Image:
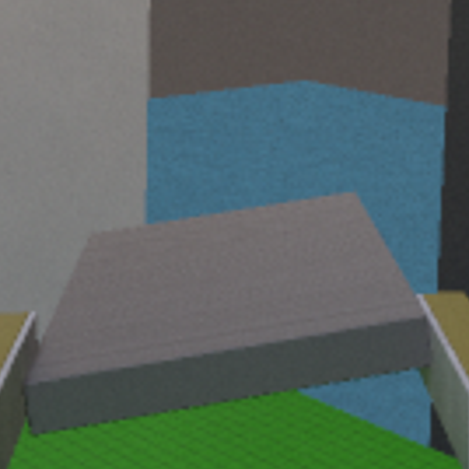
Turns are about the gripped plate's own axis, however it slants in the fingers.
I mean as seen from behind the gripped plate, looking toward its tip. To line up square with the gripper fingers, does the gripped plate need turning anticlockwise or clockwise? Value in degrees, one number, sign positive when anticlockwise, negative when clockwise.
-7.0
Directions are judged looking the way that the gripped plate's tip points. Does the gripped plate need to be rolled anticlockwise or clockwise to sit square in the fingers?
Clockwise
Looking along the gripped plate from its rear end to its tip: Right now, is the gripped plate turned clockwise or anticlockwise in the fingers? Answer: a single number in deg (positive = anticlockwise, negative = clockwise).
7.0
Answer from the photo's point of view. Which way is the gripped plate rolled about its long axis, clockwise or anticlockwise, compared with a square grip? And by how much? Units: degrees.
Anticlockwise, 7.0°
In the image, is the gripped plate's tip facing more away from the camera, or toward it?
Away
